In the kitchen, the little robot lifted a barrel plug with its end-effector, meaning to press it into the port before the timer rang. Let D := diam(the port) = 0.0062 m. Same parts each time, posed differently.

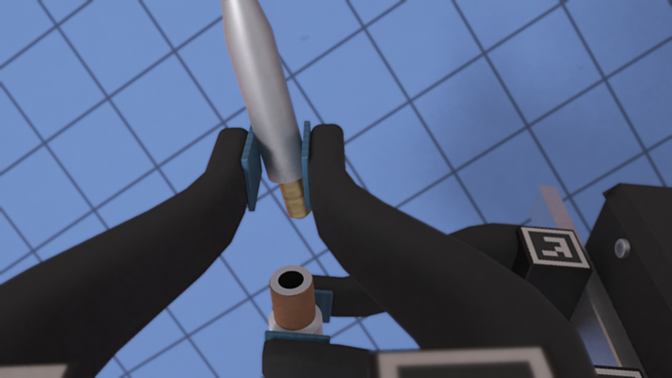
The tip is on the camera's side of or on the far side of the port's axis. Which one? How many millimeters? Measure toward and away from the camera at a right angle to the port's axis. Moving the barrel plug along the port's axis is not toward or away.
far side, 0.4 mm
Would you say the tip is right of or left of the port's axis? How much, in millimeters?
right, 3.8 mm
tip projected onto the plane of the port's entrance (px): (306, 276)

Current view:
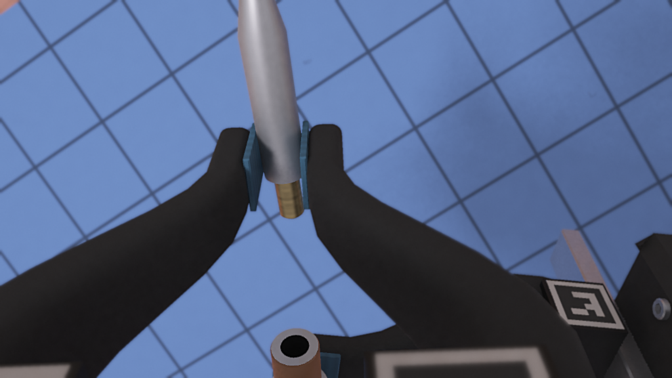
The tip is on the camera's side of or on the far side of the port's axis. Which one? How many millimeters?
far side, 19.5 mm
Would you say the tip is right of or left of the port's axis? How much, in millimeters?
right, 2.1 mm
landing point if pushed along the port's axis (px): (298, 281)

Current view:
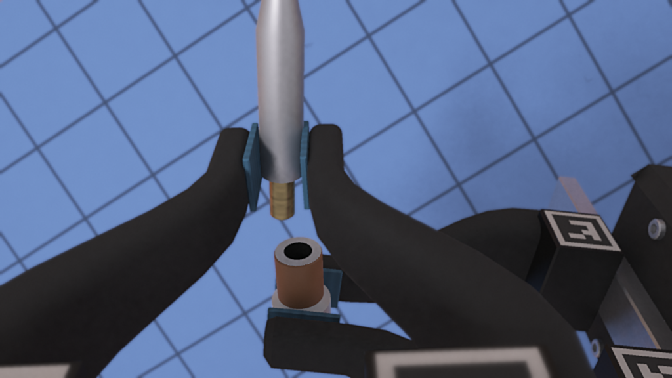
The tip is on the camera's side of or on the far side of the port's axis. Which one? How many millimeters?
far side, 6.1 mm
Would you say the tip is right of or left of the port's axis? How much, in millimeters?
left, 2.8 mm
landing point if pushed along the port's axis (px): (283, 235)
